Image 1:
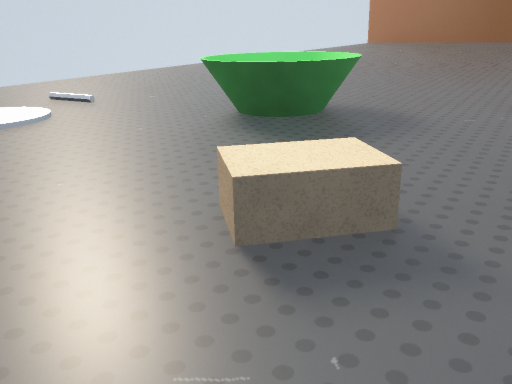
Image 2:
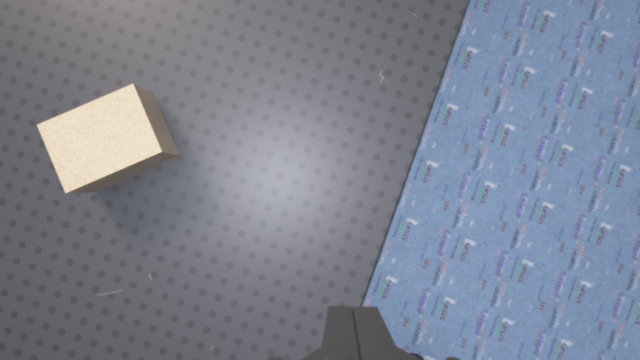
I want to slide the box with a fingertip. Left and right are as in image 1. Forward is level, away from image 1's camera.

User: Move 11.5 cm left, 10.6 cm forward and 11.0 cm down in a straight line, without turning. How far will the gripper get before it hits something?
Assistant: About 15.8 cm
